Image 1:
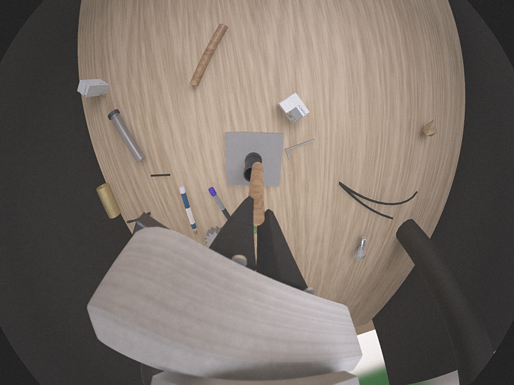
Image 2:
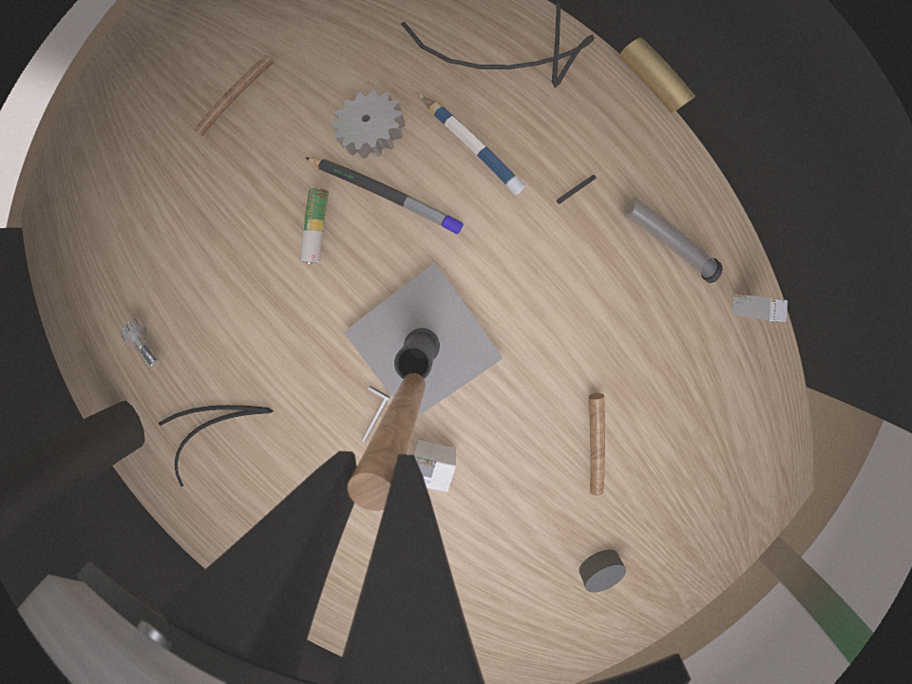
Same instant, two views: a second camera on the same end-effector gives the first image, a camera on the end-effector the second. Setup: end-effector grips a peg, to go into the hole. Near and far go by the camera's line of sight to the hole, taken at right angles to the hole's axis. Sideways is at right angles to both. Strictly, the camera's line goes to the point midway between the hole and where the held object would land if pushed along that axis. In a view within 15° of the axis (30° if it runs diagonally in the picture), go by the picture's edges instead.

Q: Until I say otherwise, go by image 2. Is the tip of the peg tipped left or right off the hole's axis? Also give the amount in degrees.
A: 0 deg

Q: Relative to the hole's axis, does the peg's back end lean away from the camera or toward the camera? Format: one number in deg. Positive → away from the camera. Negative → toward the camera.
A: 0

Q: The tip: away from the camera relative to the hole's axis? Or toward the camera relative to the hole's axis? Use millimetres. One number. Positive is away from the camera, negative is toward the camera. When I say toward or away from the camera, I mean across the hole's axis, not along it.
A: 9.7

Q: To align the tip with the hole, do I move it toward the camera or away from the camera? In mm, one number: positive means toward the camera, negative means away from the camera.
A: 9.7
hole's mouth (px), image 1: [251, 174]
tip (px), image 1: [257, 167]
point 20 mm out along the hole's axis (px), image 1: [250, 182]
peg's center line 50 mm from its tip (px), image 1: [256, 189]
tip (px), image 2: [413, 384]
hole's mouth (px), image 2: [412, 364]
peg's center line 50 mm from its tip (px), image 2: [396, 426]
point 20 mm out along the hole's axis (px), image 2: [407, 375]
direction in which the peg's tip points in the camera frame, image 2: [0.01, -0.18, 0.98]
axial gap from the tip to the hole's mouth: 0.2 mm
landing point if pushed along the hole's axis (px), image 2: [414, 384]
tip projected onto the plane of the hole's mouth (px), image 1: [257, 167]

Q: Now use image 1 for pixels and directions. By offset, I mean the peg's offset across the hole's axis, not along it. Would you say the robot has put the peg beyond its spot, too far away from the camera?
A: No

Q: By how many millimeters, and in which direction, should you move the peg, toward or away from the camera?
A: 9.2 mm away from the camera
